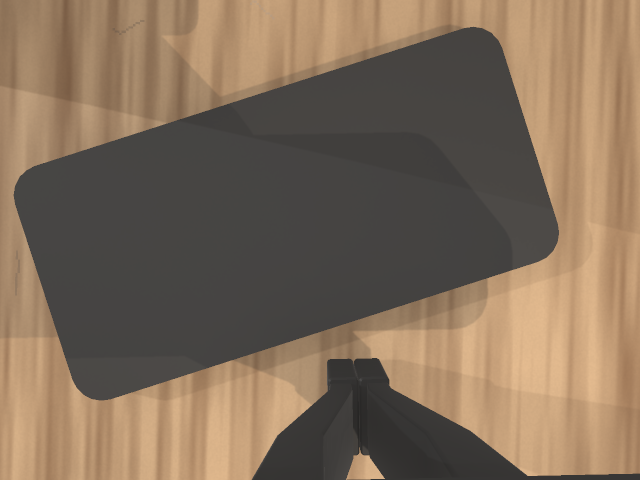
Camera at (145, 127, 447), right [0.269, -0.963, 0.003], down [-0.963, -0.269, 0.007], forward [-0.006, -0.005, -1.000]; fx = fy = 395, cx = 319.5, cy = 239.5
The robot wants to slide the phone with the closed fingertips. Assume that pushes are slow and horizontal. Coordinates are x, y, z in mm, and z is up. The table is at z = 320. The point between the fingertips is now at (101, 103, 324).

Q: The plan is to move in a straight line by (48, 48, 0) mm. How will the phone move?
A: It slides, and turns clockwise by about 20° (seen from above).

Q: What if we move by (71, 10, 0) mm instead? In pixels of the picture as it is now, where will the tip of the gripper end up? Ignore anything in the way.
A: (385, 165)
